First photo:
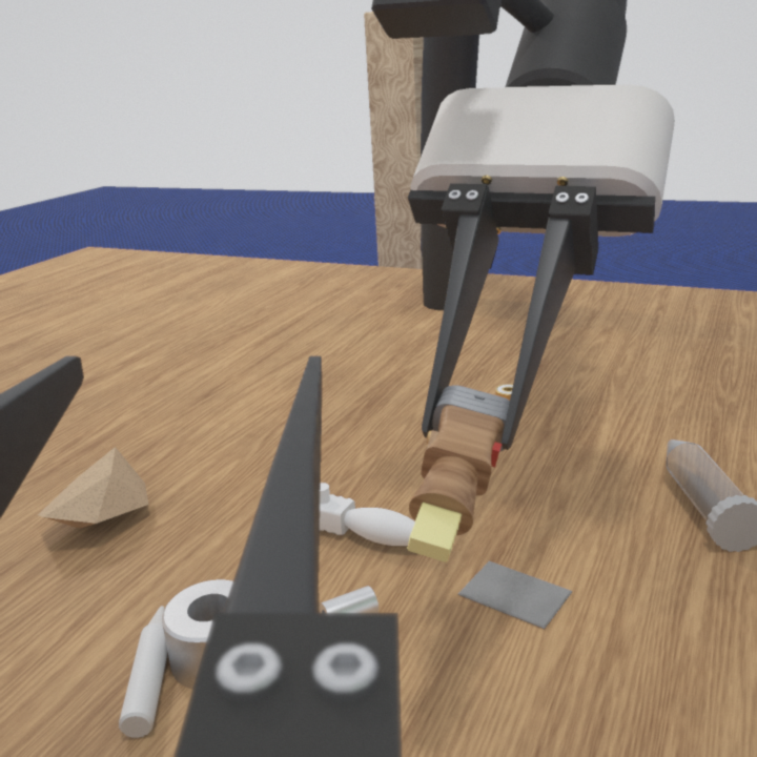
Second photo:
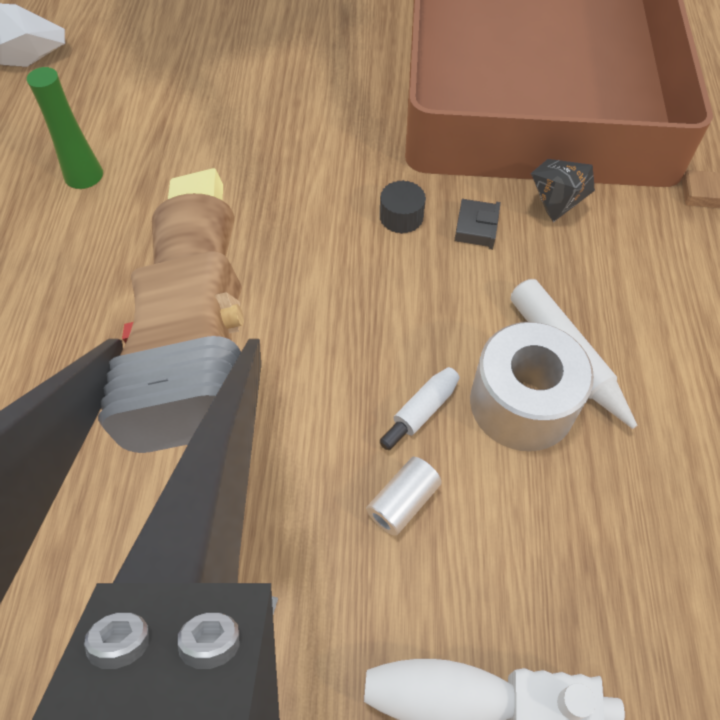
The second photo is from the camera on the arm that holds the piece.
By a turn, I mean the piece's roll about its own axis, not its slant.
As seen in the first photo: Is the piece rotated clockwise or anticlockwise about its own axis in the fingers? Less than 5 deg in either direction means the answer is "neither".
Clockwise

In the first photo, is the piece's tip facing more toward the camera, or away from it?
Toward

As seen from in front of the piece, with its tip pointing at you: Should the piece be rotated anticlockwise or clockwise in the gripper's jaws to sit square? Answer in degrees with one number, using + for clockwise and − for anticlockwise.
-13

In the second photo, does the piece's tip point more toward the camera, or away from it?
Away
